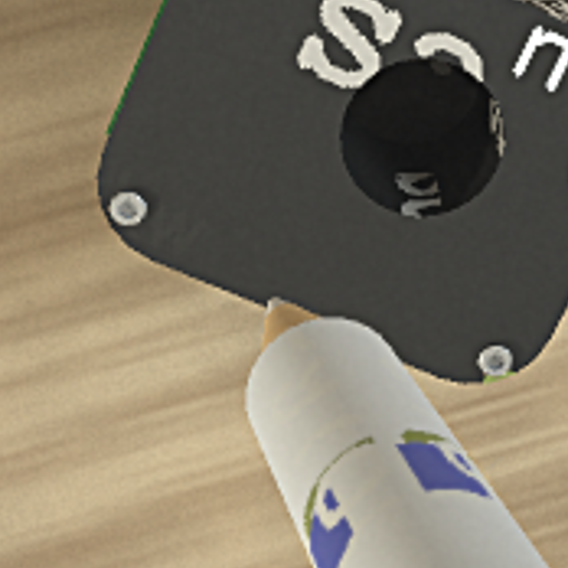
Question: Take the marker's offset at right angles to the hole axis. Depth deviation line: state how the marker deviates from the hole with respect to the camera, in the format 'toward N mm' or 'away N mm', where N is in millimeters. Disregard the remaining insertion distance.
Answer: away 10 mm
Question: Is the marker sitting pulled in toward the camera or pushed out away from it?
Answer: Pushed out away from the camera, 10 mm.
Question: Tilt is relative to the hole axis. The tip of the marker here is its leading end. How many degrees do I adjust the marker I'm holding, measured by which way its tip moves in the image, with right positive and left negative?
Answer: 12°
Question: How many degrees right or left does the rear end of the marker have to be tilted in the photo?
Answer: 12° left.
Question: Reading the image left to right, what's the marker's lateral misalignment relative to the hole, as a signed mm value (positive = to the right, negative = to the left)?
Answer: -18 mm
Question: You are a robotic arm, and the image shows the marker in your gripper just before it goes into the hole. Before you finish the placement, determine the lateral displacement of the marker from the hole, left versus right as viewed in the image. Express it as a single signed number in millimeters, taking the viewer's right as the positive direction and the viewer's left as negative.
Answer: -18 mm
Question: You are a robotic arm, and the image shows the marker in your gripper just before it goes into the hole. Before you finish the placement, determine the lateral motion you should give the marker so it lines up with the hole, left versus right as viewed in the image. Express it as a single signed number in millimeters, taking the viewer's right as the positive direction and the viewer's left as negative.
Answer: +18 mm
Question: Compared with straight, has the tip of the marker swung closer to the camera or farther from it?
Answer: farther
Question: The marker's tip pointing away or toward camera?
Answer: away
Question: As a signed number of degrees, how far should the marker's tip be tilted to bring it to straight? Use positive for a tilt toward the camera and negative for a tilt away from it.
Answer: +2°
